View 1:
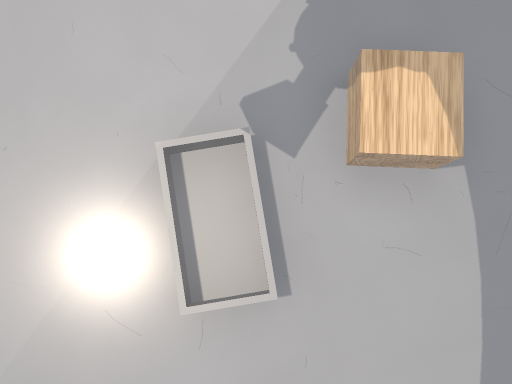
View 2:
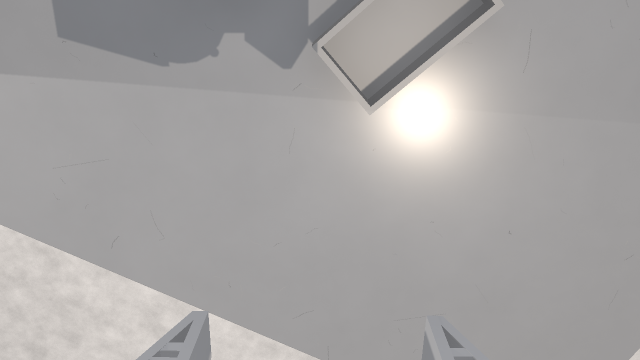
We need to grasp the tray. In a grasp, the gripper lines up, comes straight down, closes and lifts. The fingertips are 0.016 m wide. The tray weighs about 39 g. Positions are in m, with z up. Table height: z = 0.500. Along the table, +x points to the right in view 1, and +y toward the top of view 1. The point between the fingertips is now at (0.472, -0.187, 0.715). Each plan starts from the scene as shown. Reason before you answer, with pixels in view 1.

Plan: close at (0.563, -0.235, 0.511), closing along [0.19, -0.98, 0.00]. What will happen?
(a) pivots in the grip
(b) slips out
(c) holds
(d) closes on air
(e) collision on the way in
Open fingertips: (297, 113) and (317, 213)
Their height above the table: 0.011 m
Way in: clear.
Between the pads: nothing. They close 0.023 m to the side of it.
Answer: d

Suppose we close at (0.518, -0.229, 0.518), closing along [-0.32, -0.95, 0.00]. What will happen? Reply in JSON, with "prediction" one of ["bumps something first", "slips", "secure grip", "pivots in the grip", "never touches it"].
Open fingertips: (215, 201) and (249, 102)
Their height above the table: 0.018 m
Way in: clear.
The fingers overlap it by 0.007 m from their tips.
Width at the pads: 0.013 m
Once gripped, the pads press on it about 15° from head-on.
Weight: about 39 g
Center of mass: (217, 220), 0.052 m horizontally from the middle of where it's gripped
The pads can hold that.
Answer: {"prediction": "secure grip"}
